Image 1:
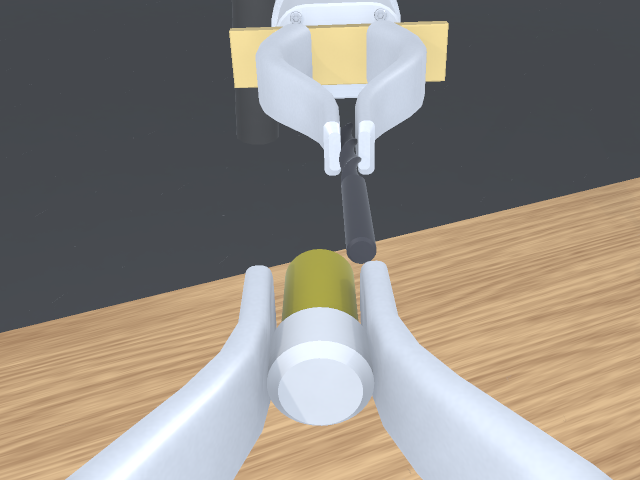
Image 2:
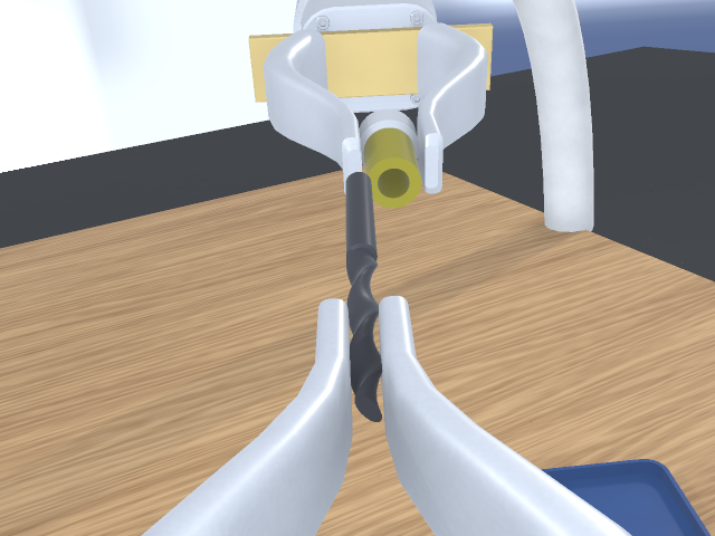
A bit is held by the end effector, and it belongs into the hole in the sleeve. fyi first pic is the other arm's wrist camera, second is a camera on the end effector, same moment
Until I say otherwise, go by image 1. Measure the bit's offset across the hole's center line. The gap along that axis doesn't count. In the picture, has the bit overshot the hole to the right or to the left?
It has overshot to the right.
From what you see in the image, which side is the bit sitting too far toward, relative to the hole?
The right
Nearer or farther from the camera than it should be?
nearer
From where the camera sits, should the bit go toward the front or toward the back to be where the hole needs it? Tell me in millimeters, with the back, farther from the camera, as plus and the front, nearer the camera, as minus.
+2.6 mm
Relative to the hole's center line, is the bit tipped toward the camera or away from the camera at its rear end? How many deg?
0°
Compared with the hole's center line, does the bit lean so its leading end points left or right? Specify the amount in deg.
0°
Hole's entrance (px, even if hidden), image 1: (319, 279)
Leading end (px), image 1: (361, 251)
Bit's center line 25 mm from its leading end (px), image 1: (355, 202)
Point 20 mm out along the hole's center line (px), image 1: (319, 233)
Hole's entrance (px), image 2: (393, 183)
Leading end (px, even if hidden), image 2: (358, 182)
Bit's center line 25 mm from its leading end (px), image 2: (360, 232)
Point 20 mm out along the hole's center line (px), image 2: (399, 220)
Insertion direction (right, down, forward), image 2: [-0.02, -0.51, 0.86]
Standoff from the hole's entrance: 5.3 mm
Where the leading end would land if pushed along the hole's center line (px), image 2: (358, 173)
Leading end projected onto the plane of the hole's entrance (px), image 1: (363, 264)
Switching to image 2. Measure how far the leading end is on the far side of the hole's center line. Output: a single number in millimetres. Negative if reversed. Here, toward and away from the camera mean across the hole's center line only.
-3.5
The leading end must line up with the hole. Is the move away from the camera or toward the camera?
Away
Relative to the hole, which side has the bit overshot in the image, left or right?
Left
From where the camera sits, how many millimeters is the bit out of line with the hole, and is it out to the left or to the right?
8.4 mm, to the left
